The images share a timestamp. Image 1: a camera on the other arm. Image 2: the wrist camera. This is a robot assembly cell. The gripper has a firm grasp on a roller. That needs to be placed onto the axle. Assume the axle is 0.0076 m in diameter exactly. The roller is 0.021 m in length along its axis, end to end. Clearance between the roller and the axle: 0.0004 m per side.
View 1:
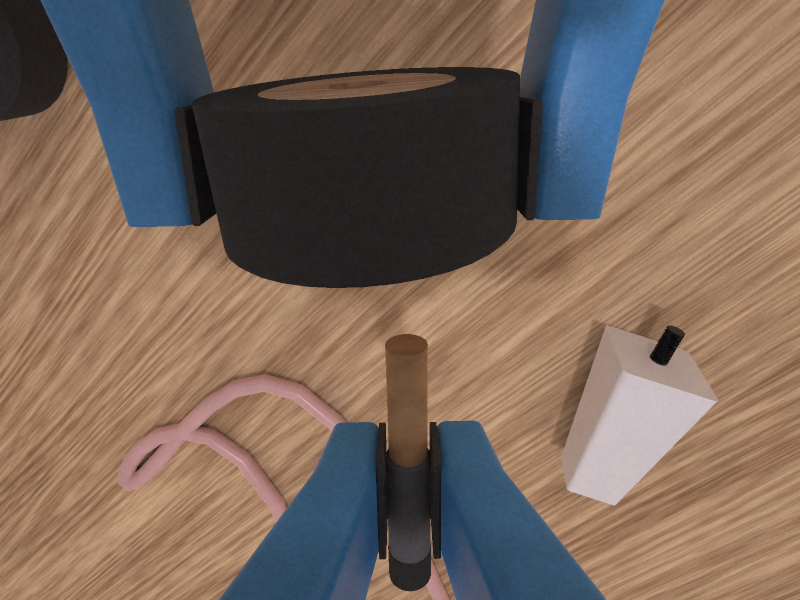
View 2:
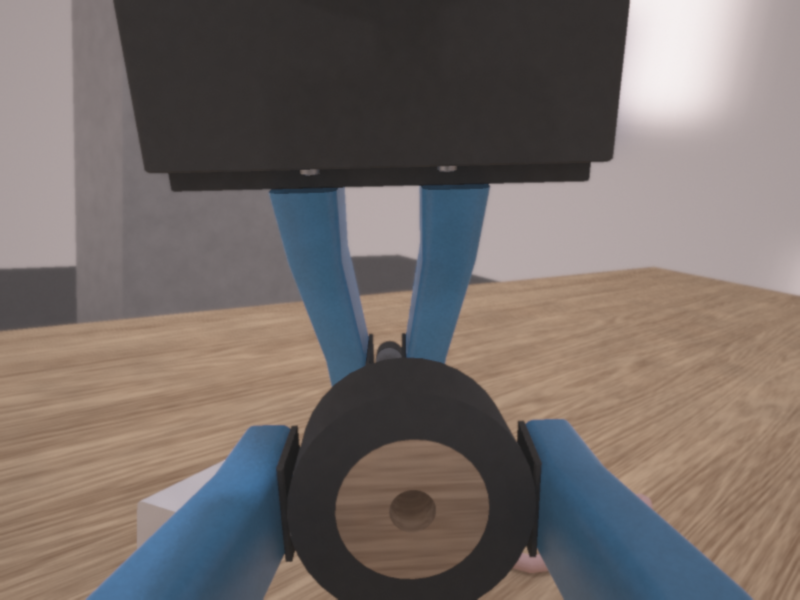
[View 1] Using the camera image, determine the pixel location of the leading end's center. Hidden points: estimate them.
[371, 228]

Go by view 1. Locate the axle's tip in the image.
[406, 344]

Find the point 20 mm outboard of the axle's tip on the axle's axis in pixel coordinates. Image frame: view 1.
[404, 239]

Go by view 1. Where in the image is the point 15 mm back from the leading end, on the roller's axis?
[361, 130]

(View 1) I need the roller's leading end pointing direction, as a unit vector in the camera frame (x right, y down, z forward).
[0.07, 0.89, 0.45]

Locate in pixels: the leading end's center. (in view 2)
[405, 455]

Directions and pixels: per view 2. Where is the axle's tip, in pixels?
[384, 422]

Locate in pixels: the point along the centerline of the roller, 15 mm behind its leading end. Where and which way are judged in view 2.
[410, 492]

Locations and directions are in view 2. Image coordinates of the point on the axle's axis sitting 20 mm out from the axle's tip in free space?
[382, 460]

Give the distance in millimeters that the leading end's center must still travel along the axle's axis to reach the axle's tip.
22.8 mm

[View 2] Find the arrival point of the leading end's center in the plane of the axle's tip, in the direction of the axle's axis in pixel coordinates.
[405, 413]

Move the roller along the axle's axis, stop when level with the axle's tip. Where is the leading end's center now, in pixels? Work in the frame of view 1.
[376, 352]

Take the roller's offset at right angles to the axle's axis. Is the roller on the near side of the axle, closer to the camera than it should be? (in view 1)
Yes

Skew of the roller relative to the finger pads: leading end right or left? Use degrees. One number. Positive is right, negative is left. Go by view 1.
+3

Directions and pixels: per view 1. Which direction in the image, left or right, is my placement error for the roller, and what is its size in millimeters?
Left, 5.2 mm
